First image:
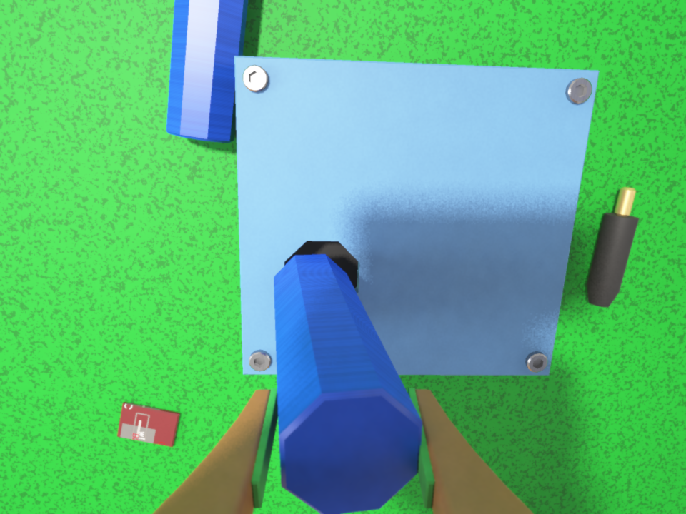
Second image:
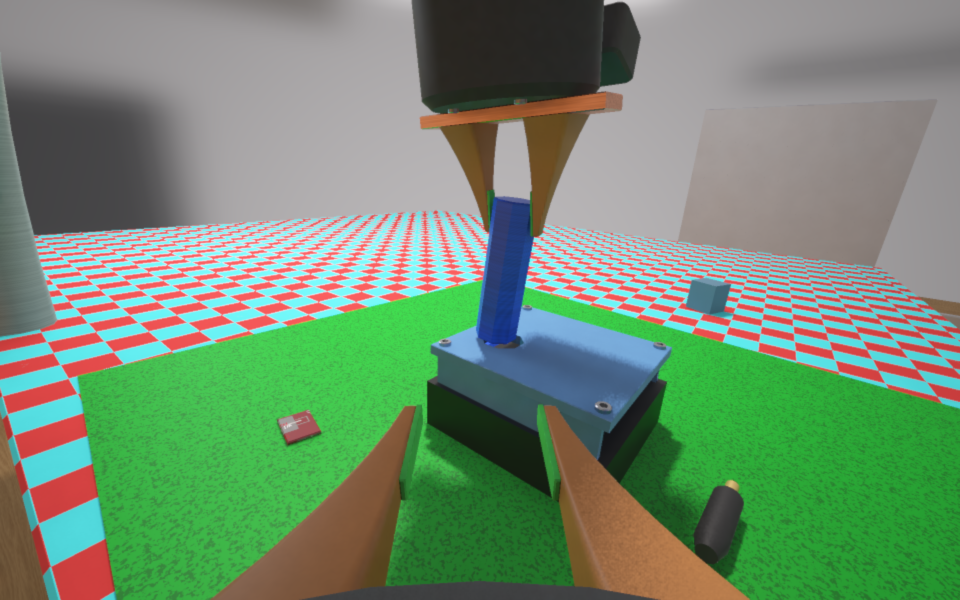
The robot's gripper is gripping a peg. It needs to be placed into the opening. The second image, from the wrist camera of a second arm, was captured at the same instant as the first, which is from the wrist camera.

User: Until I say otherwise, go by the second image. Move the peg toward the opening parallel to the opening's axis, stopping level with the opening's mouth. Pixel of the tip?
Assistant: x=495, y=339
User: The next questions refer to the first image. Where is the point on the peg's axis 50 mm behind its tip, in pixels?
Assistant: x=332, y=374
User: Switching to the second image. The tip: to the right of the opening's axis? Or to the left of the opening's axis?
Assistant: Left
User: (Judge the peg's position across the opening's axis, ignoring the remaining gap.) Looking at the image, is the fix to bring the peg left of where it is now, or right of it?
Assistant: The fix is to bring it right.
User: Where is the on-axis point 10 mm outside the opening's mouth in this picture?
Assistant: x=504, y=323
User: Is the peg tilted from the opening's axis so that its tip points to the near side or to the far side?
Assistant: Far side
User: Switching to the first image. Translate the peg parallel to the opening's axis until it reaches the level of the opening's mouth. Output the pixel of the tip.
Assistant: x=310, y=286
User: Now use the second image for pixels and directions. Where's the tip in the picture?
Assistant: x=495, y=335
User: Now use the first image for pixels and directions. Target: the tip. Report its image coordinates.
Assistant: x=310, y=288
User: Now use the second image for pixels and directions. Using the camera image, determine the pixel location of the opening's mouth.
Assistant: x=502, y=339
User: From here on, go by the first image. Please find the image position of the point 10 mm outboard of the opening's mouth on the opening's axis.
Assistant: x=322, y=288
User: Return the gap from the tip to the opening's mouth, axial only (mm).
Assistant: 2.5 mm
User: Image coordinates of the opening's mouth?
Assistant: x=321, y=277
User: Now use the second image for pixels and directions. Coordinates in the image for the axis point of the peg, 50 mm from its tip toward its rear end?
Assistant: x=509, y=248
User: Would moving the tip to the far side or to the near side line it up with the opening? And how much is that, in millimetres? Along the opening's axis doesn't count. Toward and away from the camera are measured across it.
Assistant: Far side, 0.5 mm
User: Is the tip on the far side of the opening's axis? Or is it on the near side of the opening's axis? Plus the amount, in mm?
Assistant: Near side, 0.5 mm
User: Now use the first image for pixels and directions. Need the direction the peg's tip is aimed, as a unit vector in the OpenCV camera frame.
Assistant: [-0.15, -0.27, 0.95]
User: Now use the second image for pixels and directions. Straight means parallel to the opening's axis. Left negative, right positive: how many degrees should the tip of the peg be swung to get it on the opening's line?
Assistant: 5°
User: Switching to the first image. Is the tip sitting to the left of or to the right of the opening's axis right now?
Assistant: Left
